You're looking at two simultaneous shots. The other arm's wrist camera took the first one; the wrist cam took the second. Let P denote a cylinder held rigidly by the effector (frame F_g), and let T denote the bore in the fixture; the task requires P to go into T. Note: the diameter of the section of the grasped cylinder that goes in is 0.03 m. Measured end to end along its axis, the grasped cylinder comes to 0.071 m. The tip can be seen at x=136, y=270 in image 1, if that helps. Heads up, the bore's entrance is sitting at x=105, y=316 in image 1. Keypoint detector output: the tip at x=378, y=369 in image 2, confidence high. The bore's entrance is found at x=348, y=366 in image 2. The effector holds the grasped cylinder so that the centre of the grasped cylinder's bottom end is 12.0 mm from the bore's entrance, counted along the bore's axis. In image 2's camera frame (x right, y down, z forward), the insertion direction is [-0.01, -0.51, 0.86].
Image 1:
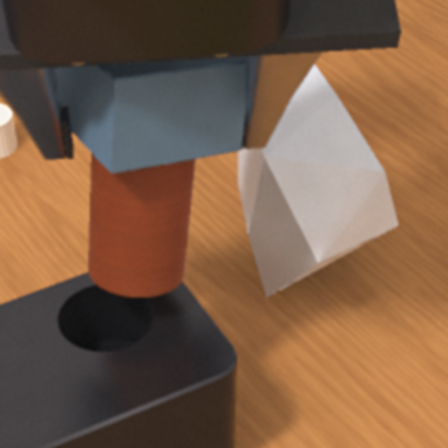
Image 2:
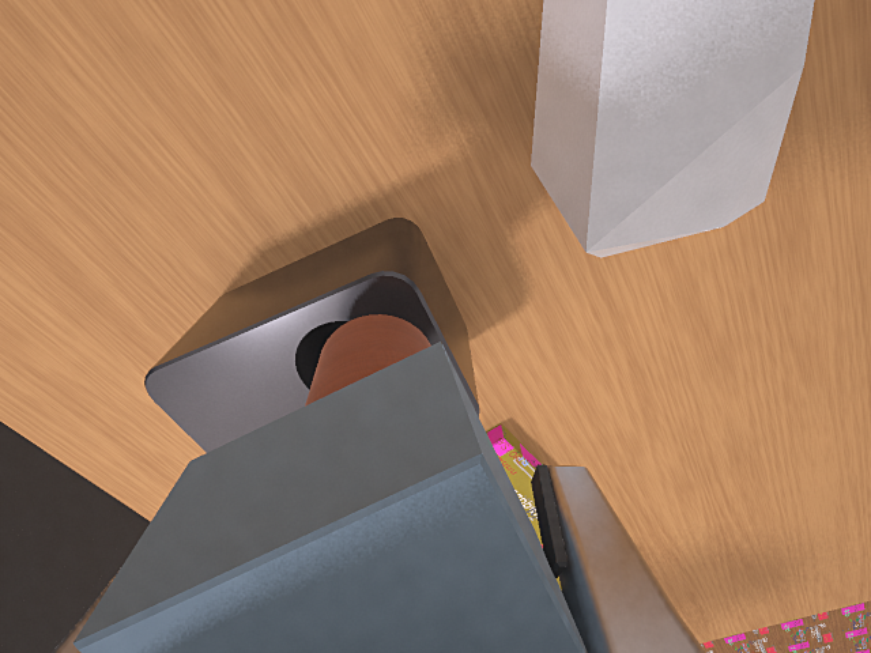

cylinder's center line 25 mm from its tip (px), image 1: x=140, y=197
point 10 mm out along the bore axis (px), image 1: x=102, y=293
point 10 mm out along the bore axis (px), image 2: x=341, y=387
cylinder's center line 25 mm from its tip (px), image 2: x=378, y=423
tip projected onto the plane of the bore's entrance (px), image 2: x=382, y=344
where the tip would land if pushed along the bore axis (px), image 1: x=138, y=298
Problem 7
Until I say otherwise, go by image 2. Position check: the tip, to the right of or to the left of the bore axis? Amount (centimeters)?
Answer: right, 0.82 cm
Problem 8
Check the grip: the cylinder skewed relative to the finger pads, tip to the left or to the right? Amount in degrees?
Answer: left, 6°
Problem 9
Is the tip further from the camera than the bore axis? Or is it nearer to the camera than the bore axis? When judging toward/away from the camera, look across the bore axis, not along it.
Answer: nearer
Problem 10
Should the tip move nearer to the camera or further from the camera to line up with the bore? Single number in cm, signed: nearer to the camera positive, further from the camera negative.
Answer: -1.00
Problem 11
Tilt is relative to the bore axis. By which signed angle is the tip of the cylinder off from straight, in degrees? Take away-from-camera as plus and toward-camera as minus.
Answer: +11°
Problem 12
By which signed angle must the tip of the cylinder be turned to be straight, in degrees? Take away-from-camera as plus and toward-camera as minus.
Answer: -11°
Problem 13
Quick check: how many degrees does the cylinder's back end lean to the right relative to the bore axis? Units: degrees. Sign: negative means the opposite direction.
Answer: 4
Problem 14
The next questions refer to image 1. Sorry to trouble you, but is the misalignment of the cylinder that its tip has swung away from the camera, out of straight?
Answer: No
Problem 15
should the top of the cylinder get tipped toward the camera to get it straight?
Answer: yes
